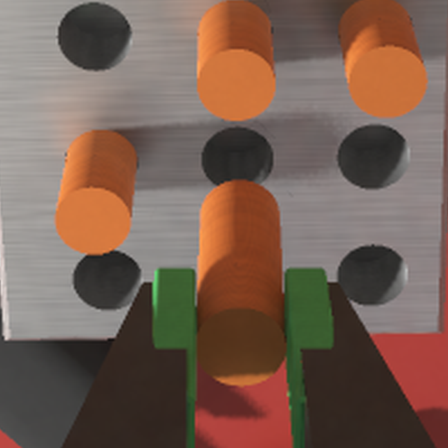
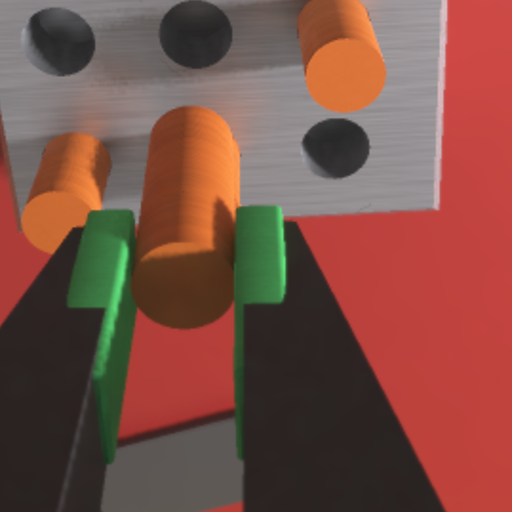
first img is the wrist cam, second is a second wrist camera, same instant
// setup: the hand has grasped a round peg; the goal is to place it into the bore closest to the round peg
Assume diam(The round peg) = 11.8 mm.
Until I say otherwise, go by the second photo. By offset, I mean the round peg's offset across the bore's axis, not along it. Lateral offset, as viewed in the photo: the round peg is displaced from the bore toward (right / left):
Right

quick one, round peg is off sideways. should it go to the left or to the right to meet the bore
to the left

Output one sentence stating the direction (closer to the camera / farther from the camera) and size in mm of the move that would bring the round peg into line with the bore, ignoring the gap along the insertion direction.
Move it 5.2 mm closer to the camera.
